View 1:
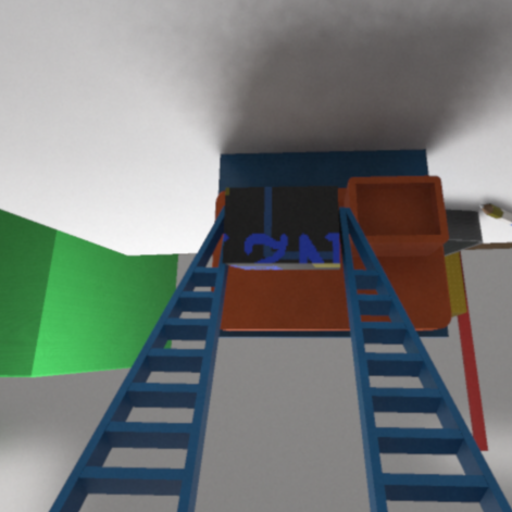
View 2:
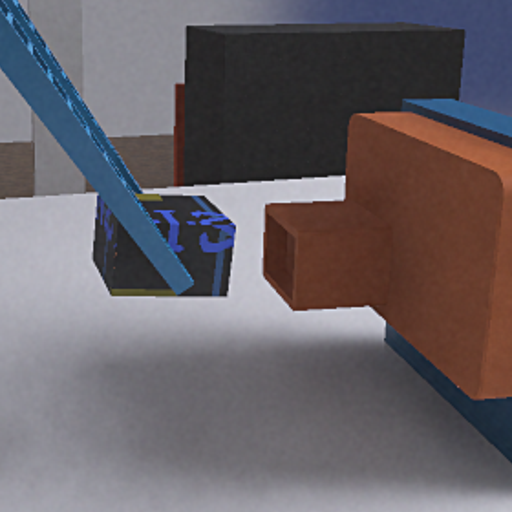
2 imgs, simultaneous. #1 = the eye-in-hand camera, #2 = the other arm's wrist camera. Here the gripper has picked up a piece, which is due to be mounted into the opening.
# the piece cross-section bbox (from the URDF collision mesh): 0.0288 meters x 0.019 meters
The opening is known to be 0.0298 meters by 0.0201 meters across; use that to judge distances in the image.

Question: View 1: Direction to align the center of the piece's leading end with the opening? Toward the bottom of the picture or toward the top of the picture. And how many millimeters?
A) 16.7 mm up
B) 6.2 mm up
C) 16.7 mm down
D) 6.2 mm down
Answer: A
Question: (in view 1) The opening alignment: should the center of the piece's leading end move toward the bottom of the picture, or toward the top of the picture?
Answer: up
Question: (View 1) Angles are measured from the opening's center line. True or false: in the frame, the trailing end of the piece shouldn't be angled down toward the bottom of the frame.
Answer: True
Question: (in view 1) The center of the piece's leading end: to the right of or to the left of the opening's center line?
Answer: left
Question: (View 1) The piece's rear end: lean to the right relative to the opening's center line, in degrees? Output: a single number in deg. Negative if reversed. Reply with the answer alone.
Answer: -3.2
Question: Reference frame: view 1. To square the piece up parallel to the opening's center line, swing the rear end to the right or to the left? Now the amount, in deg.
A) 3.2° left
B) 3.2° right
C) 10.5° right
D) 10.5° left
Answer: B
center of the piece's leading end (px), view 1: (292, 237)
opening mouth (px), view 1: (397, 208)
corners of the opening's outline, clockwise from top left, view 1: (355, 183), (434, 182), (441, 234), (358, 235)
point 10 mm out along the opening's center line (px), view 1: (401, 201)
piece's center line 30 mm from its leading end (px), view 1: (280, 224)
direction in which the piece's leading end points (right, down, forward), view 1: [0.12, 0.28, 0.95]
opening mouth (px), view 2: (279, 255)
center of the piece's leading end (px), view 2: (215, 244)
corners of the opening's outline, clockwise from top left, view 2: (266, 212), (295, 238), (292, 301), (264, 270)
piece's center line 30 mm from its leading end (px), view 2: (104, 241)
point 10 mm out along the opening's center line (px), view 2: (248, 256)
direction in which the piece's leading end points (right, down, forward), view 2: [0.97, 0.03, 0.26]
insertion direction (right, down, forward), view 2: [0.98, -0.05, 0.18]
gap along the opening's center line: 30.1 mm
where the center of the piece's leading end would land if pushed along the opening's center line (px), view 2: (323, 239)
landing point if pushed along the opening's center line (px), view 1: (295, 254)
